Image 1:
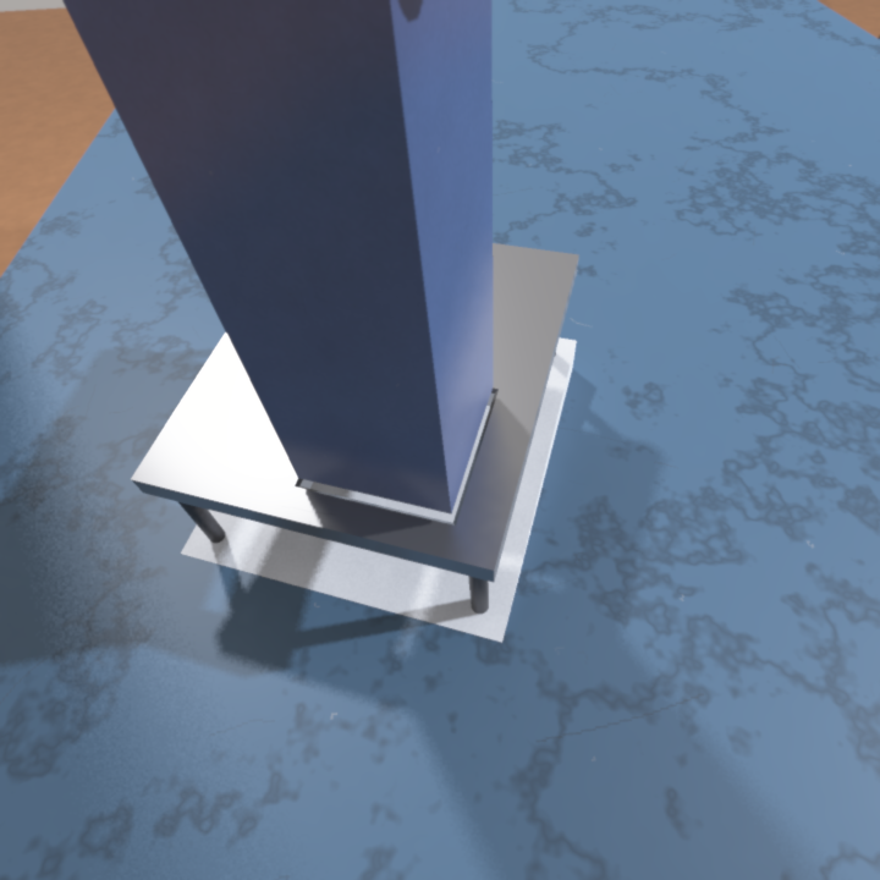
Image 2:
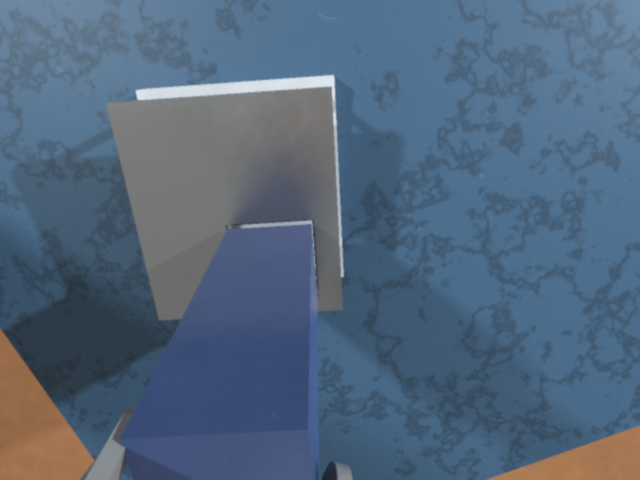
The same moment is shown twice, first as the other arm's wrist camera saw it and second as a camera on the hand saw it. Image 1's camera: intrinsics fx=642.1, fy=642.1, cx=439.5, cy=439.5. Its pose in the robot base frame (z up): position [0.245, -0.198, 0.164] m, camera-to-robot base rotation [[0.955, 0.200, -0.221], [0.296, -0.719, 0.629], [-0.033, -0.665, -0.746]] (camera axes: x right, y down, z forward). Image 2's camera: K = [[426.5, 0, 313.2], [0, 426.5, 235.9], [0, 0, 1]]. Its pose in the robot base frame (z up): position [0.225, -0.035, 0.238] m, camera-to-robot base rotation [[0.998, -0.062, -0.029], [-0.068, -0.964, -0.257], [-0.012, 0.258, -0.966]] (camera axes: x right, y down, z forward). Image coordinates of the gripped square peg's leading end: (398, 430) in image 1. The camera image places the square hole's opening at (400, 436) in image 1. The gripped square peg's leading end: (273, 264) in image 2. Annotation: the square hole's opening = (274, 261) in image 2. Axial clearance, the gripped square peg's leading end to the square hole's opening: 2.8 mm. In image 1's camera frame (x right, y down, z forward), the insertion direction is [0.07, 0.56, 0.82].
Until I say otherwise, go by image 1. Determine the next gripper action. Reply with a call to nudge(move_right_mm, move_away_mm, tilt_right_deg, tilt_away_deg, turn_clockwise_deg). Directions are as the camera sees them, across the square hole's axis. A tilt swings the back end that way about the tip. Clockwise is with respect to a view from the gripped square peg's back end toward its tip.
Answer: nudge(0.0, 0.1, 0, 0, 0)
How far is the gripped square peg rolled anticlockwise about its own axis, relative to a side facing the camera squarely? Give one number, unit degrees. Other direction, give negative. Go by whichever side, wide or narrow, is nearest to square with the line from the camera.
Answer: -29
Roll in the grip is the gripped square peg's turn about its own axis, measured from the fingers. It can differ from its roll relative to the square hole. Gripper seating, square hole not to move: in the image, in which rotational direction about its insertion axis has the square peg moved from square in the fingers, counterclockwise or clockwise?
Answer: Counterclockwise
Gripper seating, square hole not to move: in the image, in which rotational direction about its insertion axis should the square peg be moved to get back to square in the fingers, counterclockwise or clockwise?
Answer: Clockwise
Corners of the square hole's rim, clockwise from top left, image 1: (356, 365), (494, 391), (452, 520), (298, 484)
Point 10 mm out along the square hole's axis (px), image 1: (394, 412)
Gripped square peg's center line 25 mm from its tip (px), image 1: (384, 363)
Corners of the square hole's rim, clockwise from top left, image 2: (227, 226), (311, 221), (317, 295), (239, 299)
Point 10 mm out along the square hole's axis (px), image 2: (272, 271)
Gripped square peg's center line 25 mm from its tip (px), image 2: (268, 291)
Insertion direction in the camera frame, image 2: [0.00, -0.38, 0.92]
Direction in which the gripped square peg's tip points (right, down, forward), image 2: [0.00, -0.38, 0.92]
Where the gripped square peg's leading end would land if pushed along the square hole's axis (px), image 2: (274, 262)
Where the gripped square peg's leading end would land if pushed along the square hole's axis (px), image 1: (400, 436)
